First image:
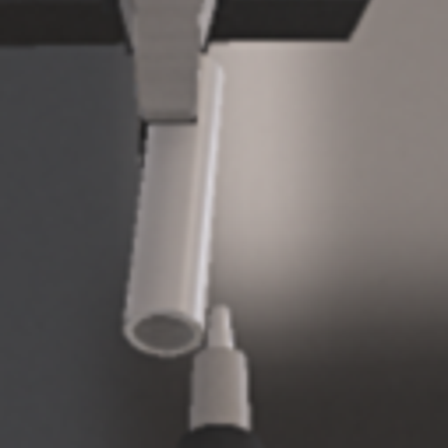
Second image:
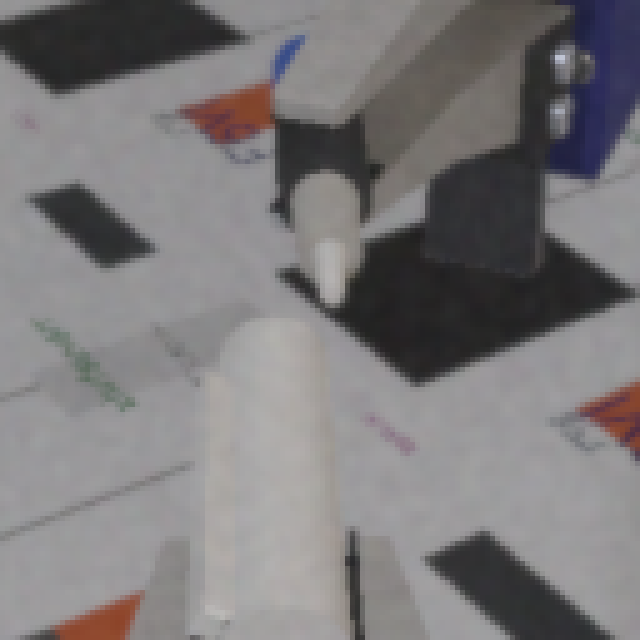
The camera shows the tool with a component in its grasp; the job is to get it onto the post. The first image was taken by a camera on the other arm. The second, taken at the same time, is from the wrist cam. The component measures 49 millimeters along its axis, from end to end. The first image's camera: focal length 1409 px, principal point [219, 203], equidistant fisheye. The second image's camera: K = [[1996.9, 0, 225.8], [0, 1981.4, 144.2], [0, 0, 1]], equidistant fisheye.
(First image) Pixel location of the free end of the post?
[219, 310]
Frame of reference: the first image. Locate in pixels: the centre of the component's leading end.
[163, 333]
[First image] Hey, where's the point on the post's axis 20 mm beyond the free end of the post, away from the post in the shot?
[219, 194]
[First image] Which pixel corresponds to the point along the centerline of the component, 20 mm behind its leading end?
[175, 218]
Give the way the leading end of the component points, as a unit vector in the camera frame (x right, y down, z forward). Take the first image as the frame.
[-0.06, 0.75, -0.66]
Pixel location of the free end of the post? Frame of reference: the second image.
[332, 294]
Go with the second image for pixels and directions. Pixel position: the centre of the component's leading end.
[273, 362]
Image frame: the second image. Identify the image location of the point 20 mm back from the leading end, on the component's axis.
[277, 468]
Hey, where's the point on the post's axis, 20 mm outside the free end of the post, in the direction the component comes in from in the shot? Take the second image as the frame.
[340, 406]
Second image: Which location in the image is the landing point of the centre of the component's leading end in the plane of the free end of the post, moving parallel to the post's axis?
[273, 360]
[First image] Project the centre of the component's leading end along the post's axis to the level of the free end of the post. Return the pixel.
[163, 336]
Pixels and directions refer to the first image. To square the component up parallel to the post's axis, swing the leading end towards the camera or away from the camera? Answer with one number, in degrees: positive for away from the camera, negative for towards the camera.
-0.5
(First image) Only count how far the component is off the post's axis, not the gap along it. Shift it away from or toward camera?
Toward
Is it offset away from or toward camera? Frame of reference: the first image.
Away
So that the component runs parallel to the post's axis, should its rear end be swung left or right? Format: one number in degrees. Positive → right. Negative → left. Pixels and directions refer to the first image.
-3.2
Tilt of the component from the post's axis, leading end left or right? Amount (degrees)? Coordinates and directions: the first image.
3.2° left
